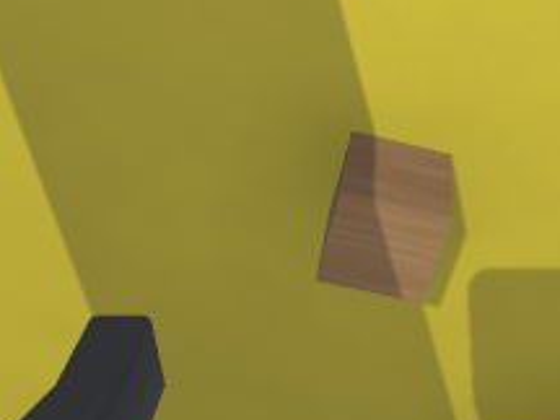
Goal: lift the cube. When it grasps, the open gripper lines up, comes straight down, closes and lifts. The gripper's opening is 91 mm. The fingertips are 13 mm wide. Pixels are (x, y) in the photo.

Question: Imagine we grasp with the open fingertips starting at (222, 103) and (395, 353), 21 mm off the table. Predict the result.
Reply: It slips out as the fingers close.
